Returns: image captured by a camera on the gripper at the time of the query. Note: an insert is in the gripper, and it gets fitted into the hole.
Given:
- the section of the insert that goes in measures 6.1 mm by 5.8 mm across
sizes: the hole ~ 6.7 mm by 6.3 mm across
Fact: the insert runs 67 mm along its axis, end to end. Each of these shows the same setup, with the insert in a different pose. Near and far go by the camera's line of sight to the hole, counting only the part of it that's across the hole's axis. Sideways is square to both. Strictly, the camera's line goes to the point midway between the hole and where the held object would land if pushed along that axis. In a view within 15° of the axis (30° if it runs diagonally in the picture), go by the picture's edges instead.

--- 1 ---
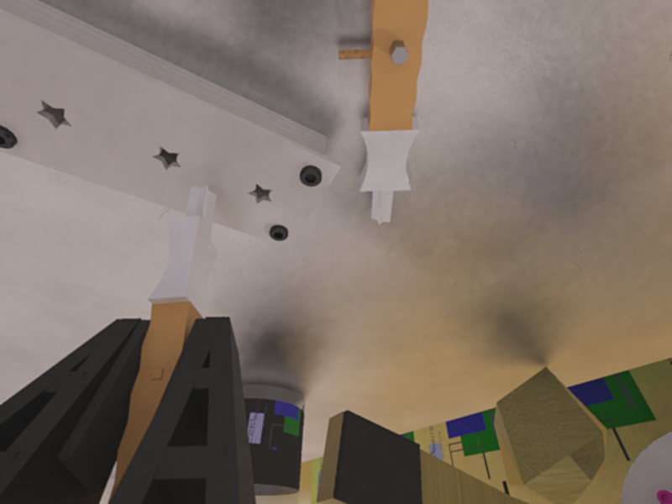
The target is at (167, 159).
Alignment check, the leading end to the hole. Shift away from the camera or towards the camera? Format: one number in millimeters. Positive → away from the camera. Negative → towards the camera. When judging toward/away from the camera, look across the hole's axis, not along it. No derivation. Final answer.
-1.0

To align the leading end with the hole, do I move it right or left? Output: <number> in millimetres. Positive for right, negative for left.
-10.1
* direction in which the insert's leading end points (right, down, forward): [-0.09, -0.82, 0.56]
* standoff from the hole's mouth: 3.9 mm

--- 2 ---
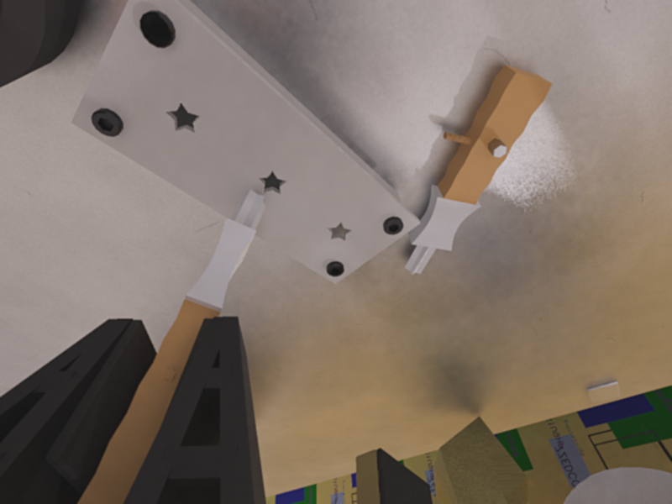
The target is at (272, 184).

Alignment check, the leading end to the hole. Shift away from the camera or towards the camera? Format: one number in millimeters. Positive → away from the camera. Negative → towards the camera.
-4.5

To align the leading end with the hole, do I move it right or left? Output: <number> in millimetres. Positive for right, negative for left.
3.3
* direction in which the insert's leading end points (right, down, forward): [0.20, -0.79, 0.58]
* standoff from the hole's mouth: 1.0 mm

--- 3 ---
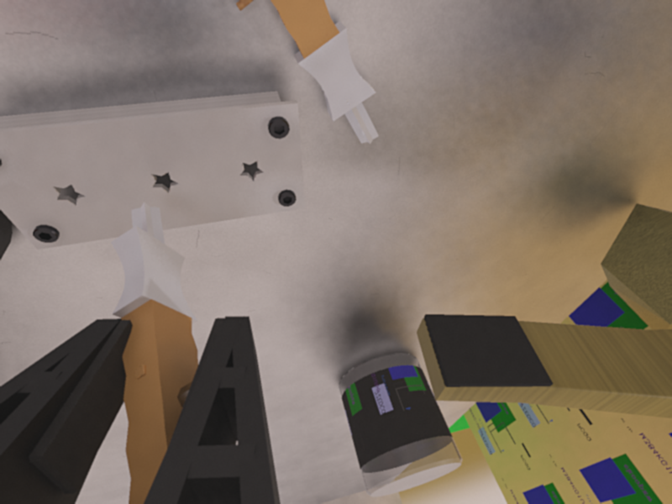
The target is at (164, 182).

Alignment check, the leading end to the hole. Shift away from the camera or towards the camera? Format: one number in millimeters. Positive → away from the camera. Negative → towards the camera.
-2.6

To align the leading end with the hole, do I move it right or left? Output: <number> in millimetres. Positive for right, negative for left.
2.9
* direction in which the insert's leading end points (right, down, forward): [-0.40, -0.70, 0.59]
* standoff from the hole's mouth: 10.3 mm

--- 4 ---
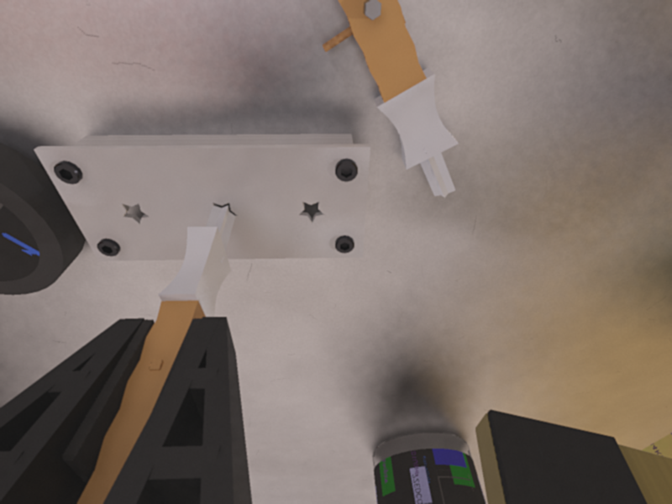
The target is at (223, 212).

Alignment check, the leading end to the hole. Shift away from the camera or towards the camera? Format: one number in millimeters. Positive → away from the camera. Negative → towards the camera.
0.1

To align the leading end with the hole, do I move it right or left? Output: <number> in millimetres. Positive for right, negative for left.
0.0
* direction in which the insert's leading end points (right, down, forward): [-0.03, -0.71, 0.71]
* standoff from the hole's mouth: 0.4 mm

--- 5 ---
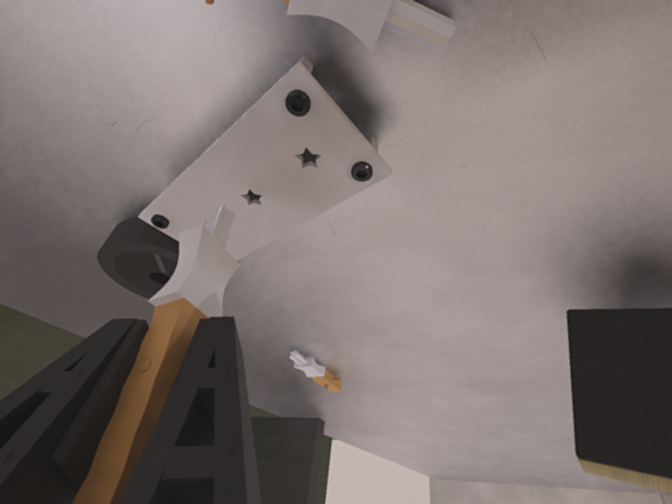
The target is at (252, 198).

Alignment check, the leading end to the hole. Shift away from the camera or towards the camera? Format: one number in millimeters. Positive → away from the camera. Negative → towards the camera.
2.2

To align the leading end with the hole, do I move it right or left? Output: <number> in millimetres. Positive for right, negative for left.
5.6
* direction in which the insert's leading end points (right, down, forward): [-0.03, -0.71, 0.71]
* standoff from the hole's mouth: 11.0 mm

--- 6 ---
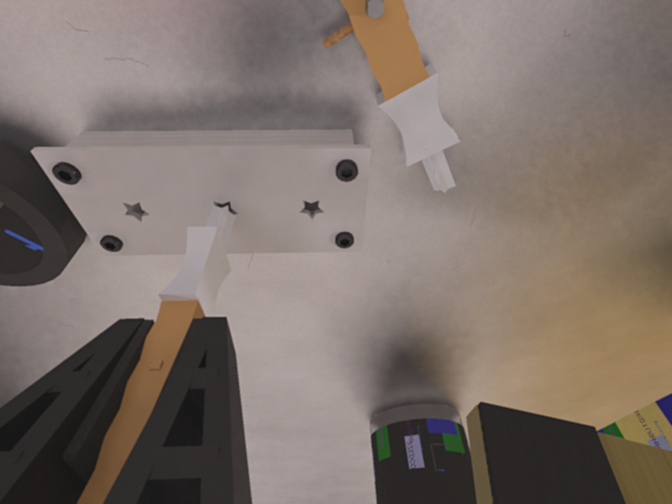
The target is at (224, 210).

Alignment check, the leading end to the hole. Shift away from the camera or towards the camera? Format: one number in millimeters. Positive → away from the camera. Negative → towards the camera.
0.0

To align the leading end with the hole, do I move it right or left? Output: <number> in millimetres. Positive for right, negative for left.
0.0
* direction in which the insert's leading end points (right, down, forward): [-0.03, -0.71, 0.71]
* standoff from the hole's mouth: 1.1 mm

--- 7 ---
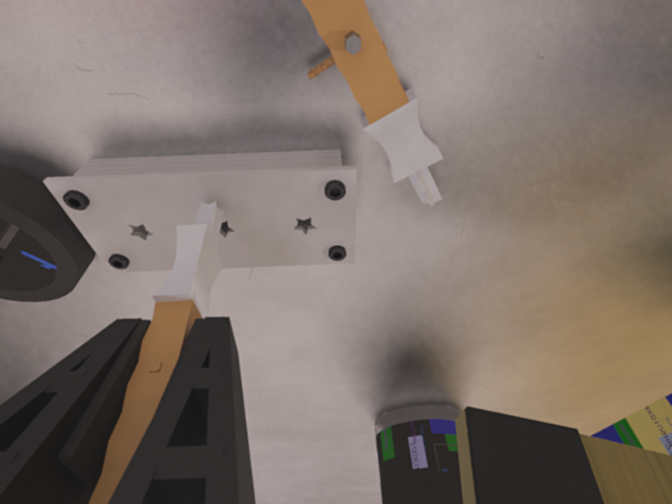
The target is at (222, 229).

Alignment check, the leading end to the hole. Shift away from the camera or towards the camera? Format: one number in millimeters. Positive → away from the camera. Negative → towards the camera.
7.5

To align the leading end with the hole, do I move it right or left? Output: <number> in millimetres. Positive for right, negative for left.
4.3
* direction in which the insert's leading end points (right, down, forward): [-0.08, -0.73, 0.68]
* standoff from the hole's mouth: 2.1 mm

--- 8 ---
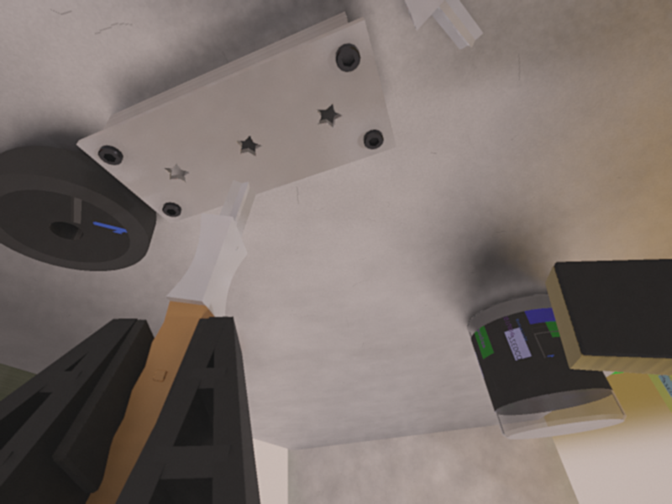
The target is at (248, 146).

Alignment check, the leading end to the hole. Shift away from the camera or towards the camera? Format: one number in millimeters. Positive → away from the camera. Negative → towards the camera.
0.0

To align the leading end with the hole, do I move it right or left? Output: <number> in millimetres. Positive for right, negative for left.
0.1
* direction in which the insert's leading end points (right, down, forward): [0.13, -0.85, 0.52]
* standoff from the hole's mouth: 16.2 mm
